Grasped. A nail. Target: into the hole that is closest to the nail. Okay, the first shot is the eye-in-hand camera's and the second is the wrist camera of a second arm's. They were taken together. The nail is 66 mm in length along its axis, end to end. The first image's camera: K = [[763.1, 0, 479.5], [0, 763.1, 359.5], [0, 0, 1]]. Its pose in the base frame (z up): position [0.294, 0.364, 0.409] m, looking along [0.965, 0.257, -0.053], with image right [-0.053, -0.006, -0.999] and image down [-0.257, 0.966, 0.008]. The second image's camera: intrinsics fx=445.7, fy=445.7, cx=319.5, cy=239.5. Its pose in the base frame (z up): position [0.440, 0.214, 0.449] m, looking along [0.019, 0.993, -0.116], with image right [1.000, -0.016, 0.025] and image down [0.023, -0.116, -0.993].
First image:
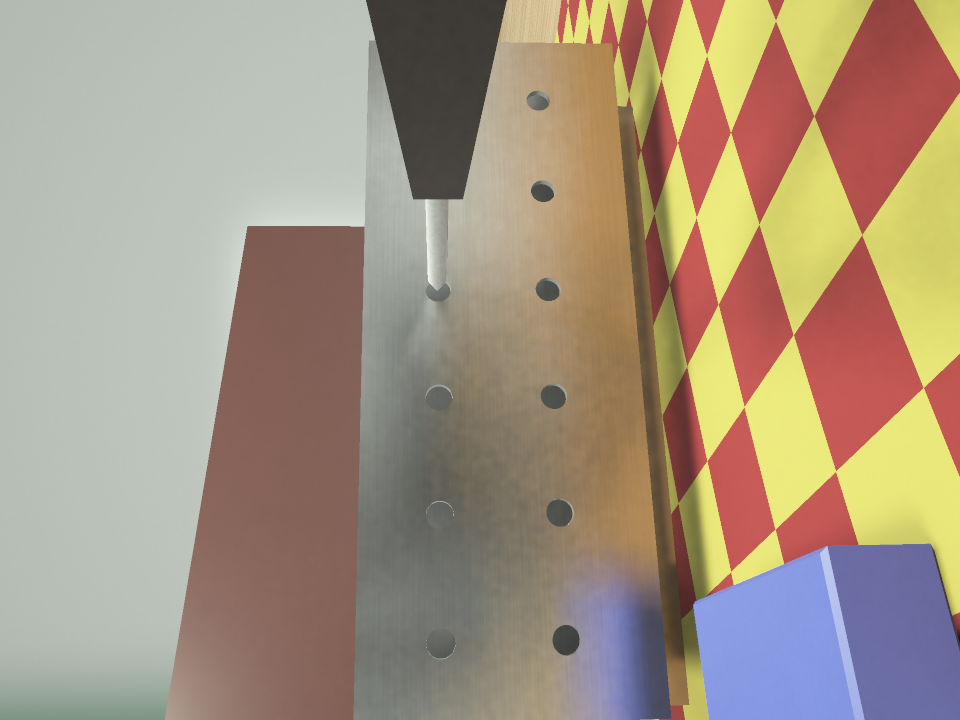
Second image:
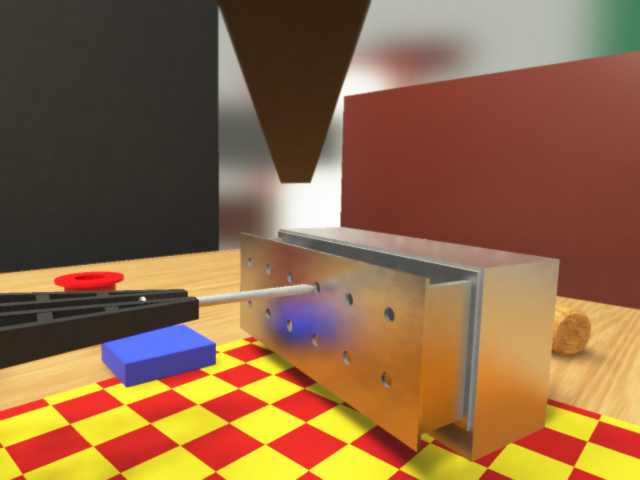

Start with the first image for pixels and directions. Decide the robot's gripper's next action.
It's lined up and straight, so slide it straight in.
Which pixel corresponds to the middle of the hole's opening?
(438, 289)
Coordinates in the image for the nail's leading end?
(437, 289)
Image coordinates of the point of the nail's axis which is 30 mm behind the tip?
(437, 215)
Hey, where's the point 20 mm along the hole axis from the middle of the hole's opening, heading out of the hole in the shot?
(437, 245)
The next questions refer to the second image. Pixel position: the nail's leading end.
(316, 287)
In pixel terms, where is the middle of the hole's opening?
(316, 287)
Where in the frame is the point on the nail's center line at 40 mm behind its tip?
(220, 299)
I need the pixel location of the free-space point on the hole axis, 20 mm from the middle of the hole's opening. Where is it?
(271, 293)
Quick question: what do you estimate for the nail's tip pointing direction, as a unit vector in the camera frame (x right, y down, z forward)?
[0.84, -0.05, 0.54]
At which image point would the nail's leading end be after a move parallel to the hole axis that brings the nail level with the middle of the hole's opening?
(316, 287)
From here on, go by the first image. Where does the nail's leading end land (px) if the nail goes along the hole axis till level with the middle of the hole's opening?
(437, 289)
